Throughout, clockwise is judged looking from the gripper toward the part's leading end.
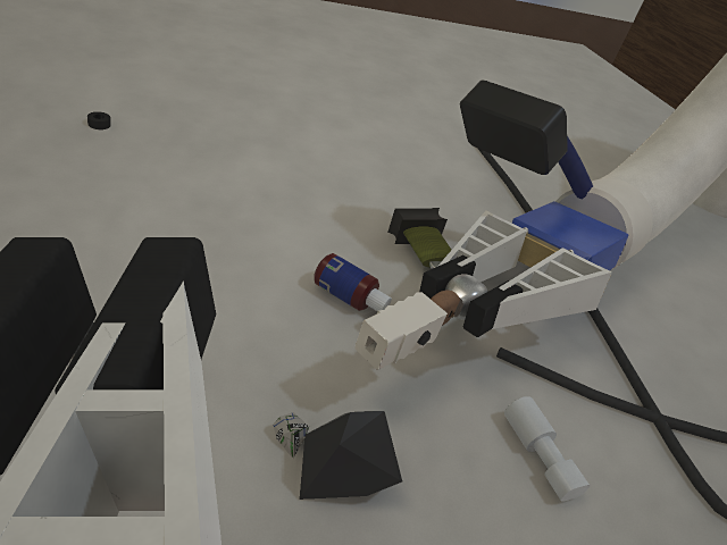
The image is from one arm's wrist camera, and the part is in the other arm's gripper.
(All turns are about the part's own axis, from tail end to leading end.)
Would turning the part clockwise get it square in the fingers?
yes
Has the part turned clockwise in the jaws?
no
